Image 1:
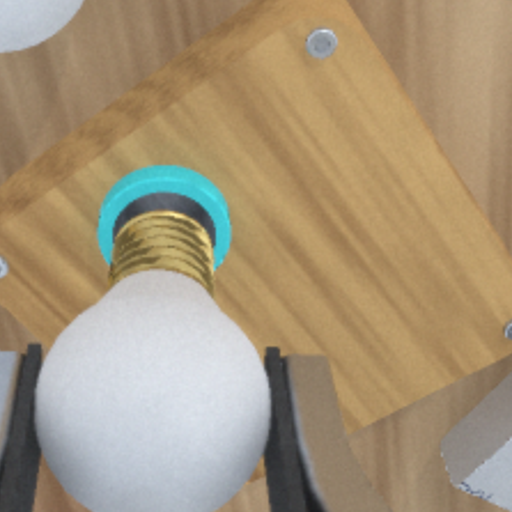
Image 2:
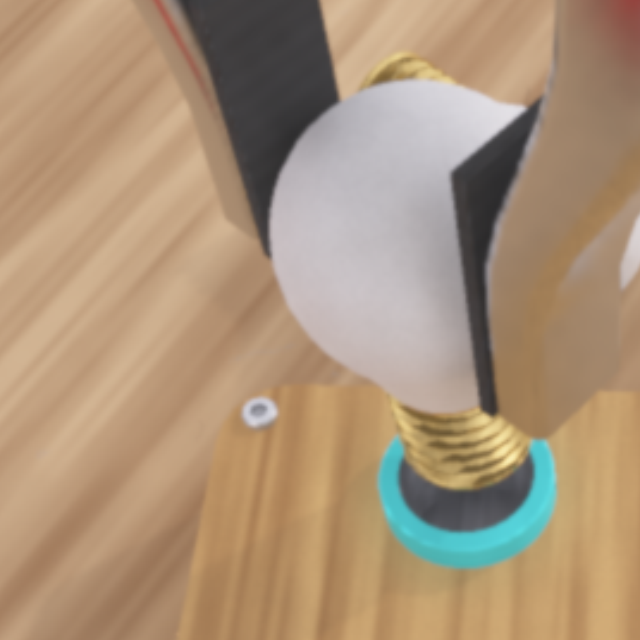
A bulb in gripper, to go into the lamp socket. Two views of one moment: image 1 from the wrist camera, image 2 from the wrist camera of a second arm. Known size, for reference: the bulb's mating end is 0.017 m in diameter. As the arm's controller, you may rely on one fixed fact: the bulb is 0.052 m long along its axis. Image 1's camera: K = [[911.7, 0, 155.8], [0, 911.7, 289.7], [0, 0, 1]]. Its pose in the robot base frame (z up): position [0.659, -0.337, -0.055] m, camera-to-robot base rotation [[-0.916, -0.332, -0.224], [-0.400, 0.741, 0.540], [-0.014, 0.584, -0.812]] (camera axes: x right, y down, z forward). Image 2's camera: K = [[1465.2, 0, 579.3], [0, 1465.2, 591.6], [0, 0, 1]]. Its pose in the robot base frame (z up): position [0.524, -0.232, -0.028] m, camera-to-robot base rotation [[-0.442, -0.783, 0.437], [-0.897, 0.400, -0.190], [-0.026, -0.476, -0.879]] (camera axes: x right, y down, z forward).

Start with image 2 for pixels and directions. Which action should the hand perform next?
Swing the bulb's rear end 2° right, pivoting on its leading end. Move the bulb 1 mm left and 1 mm to the near side. Then push it straight in.
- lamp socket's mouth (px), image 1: (164, 237)
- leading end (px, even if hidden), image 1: (163, 250)
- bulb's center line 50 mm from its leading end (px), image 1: (147, 487)
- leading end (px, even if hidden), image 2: (468, 436)
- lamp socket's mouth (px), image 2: (466, 473)
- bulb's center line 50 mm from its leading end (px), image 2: (399, 140)
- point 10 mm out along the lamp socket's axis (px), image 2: (458, 429)
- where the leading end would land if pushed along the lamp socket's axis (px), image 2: (473, 465)
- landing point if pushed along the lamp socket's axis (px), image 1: (163, 229)

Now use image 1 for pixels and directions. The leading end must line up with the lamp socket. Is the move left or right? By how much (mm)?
0 mm
